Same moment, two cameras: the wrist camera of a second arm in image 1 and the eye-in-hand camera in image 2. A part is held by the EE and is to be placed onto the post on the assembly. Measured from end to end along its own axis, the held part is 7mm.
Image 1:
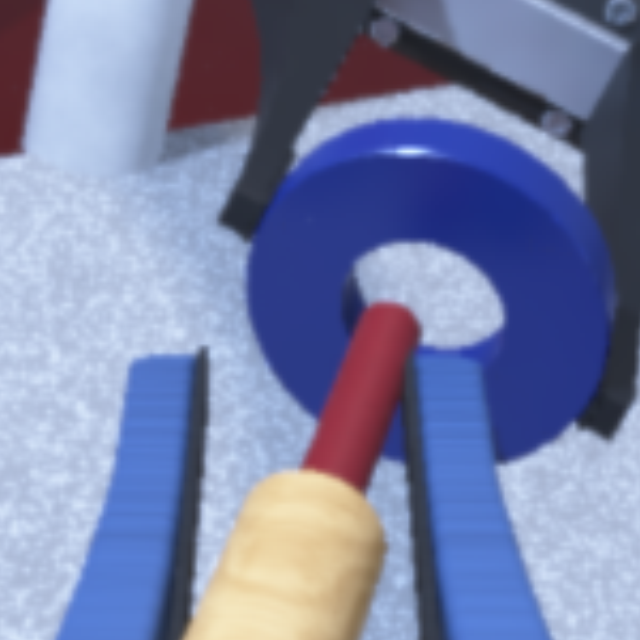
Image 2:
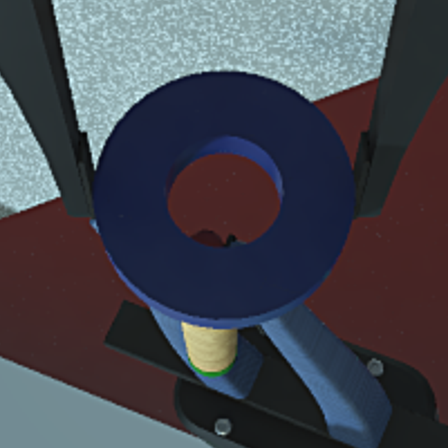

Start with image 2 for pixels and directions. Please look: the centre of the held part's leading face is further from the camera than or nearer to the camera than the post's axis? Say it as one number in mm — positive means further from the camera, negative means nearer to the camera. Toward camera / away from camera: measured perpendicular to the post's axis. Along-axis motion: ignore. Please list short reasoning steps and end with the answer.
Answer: Image 2: leading end at [223, 206], post at [205, 247]
Image 1: leading end at [421, 316], post at [392, 325]
Let g be the gap along the axis, d the offset away from image 2's camera, and s the offset to the right in image 2
s ≈ 3.2 mm
In image 2 it looks 6.2 mm out along the axis: 0.27 g + 0.96 d - 0.04 s = 6.2
In image 1 it looks 2.0 mm out along the axis: 0.59 g - 0.79 d - 0.14 s = 2.0
Solving: g = 9.4 mm, d = 3.9 mm
So: 3.9
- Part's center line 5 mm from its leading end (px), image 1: [430, 289]
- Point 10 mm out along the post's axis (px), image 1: [412, 270]
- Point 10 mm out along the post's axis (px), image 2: [203, 230]
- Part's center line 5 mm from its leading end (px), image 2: [223, 196]
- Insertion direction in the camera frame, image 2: [0.00, 0.24, 0.97]
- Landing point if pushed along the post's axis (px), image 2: [223, 223]
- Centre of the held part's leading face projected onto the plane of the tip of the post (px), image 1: [402, 369]
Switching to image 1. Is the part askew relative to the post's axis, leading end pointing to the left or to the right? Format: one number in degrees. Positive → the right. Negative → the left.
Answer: 0
